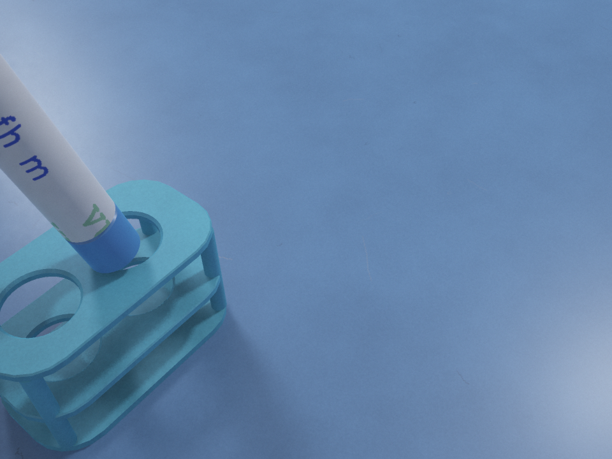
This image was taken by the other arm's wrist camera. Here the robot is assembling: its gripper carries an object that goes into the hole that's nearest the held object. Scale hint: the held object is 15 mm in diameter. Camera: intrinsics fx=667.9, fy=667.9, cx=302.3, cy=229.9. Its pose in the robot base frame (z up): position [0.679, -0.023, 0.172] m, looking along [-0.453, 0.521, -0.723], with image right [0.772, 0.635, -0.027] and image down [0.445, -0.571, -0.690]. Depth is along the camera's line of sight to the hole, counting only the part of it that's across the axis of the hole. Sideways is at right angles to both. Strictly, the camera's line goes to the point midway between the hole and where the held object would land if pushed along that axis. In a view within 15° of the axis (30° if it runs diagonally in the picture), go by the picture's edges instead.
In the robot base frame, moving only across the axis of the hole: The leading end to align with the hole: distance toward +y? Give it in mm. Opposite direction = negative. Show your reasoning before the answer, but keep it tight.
Move to the right ≈ 2.6 mm, along [0.45, 0.89, 0.00]
Move away from the viewer ≈ 5.5 mm, along [-0.89, 0.45, 0.00]
y: 2.6 × 0.89 + 5.5 × 0.45 = 4.8 mm
Answer: 4.8

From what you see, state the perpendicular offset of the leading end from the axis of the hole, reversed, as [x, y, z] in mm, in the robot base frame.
[-3.7, 4.8, 0.0]

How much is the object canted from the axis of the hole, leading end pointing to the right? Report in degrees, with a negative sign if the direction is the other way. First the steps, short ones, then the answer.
Leading end at (115, 251)
30 mm back along its center line: (55, 178)
If it were straight, that would be at (86, 166)
The difference has a component of 34.1 px to the left
At about 4.47 px/mm, that's 34.1 / 4.47 = 7.6 mm
Its top leans asin(7.6 / 30) = 15° that way, so its leading end points to the right
Answer: 15

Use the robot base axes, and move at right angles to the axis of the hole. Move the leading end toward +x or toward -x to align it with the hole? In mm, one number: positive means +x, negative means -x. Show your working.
Move to the right ≈ 2.6 mm, along [0.45, 0.89, 0.00]
Move away from the viewer ≈ 5.5 mm, along [-0.89, 0.45, 0.00]
x: 2.6 × 0.45 + 5.5 × -0.89 = -3.7 mm
Answer: -3.7

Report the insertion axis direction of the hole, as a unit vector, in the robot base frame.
[0.00, 0.00, -1.00]

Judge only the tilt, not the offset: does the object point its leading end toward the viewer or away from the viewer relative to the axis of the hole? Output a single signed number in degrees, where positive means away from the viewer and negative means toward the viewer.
0

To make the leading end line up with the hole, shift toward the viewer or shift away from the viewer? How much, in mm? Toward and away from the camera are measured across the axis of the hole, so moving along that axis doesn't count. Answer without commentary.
5.5 mm away

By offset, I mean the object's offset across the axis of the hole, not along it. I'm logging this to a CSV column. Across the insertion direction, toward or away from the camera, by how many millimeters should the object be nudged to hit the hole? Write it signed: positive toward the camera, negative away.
-5.5

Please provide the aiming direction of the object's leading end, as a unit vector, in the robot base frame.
[0.11, 0.23, -0.97]
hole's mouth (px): (122, 239)
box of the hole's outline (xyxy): [84, 213, 160, 268]
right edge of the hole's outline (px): (158, 228)
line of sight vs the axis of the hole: 46 deg
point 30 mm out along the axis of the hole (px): (94, 155)
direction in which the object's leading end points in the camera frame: [0.26, 0.59, 0.77]
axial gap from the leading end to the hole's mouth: 1.8 mm
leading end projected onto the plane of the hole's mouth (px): (117, 256)
